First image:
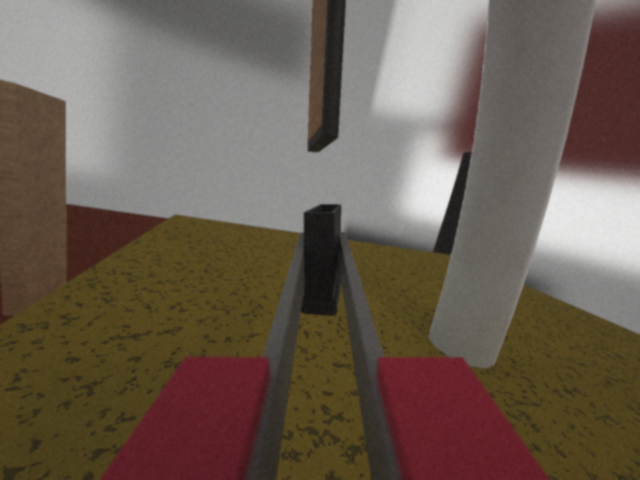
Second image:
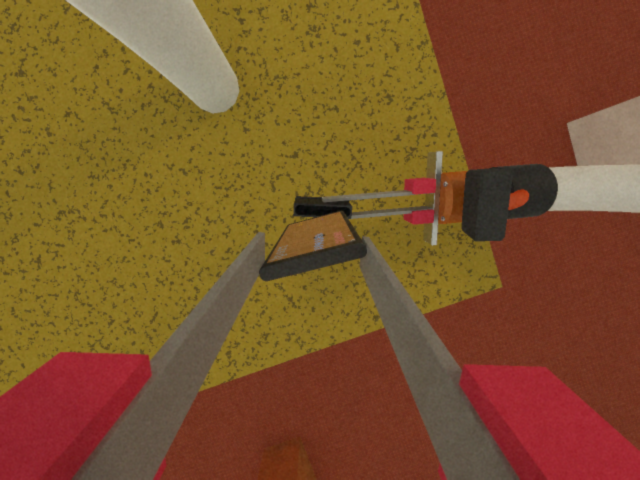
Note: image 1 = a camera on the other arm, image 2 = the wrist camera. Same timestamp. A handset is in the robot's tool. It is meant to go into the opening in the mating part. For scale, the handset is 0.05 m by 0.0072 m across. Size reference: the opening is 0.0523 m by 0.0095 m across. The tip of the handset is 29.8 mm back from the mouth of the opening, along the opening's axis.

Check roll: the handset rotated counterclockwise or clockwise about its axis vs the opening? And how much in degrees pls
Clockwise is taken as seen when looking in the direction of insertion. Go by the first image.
counterclockwise, 17 degrees
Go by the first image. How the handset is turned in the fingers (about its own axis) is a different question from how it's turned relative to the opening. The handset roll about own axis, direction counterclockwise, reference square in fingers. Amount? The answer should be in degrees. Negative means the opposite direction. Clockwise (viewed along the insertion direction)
+17
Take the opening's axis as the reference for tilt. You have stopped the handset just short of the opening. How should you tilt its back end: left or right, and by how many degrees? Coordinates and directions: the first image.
Left, 2°
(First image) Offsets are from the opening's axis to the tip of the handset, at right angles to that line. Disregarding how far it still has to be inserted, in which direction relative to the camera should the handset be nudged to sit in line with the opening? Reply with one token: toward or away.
toward
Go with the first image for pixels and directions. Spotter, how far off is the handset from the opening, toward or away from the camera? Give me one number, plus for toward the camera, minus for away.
-7 mm
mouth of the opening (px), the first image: [326, 207]
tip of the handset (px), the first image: [320, 145]
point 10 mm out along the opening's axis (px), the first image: [326, 186]
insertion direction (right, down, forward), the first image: [-0.01, 0.98, 0.20]
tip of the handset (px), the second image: [315, 221]
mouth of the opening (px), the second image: [322, 211]
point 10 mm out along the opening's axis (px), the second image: [323, 213]
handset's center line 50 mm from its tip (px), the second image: [314, 235]
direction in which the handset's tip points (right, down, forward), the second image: [0.00, -0.24, 0.97]
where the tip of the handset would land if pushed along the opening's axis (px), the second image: [315, 214]
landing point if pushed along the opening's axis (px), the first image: [319, 206]
